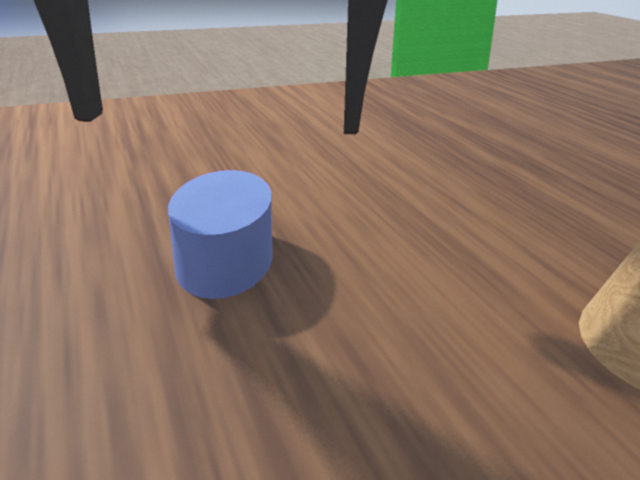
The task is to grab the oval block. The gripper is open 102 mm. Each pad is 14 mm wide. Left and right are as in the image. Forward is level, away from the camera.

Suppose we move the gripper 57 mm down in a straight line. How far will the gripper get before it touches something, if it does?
All the way
